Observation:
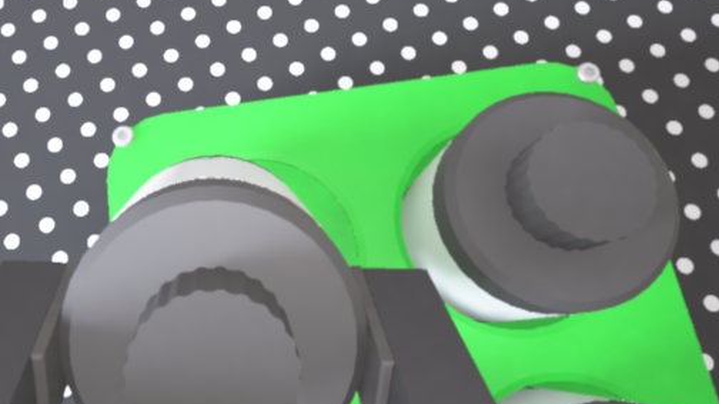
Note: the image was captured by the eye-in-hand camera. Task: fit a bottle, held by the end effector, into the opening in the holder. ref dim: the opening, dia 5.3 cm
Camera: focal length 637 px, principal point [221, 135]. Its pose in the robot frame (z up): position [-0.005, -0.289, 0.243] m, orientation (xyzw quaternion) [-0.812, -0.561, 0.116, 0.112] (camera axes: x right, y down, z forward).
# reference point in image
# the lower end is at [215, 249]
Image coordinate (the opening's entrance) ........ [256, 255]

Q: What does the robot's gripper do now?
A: Swing the bottle's back end 4° left and 21° up in the image, pivoting on its lower end. Shift the bottle 10 mm right. Then slide it straight in.

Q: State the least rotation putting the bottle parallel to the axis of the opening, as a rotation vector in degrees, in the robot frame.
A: [-4, -21, 0]

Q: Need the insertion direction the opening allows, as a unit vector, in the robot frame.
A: [0.00, 0.00, -1.00]

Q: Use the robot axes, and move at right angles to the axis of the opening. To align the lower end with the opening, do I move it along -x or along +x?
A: +x

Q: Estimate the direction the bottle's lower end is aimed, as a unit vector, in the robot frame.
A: [-0.36, 0.07, -0.93]

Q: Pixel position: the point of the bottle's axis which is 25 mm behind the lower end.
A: [214, 276]

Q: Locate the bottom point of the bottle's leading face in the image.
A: [215, 335]

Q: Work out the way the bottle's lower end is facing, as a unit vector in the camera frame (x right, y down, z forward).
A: [0.00, -0.05, 1.00]

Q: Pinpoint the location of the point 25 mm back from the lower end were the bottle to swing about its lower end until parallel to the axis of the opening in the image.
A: [206, 232]

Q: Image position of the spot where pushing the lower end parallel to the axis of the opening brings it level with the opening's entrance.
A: [217, 253]

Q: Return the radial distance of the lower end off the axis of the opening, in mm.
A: 10
